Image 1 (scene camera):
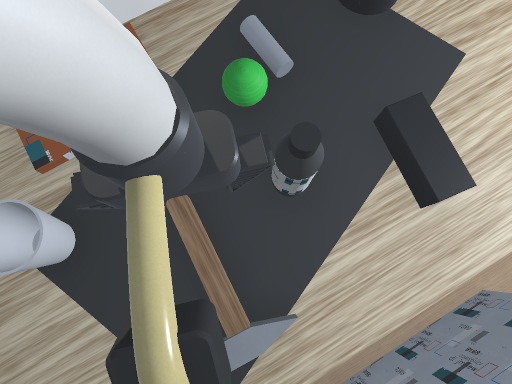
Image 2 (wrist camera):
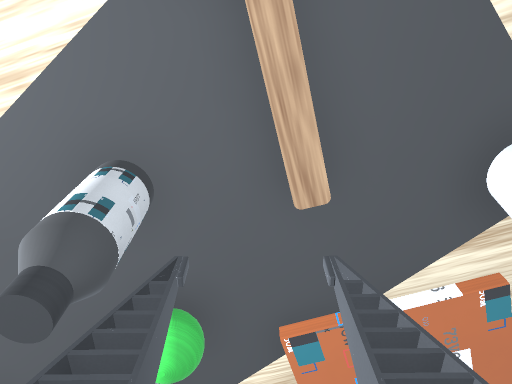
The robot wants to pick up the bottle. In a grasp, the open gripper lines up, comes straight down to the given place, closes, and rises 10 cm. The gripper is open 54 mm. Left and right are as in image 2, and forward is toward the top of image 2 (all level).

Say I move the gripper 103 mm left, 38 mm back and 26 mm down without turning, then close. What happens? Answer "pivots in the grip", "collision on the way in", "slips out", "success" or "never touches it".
success

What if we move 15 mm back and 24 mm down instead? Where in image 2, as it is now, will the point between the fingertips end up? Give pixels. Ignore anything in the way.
(255, 258)

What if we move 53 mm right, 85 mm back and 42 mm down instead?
(345, 340)

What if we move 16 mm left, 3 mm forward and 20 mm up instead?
(211, 285)

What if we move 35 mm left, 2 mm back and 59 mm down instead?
(191, 202)
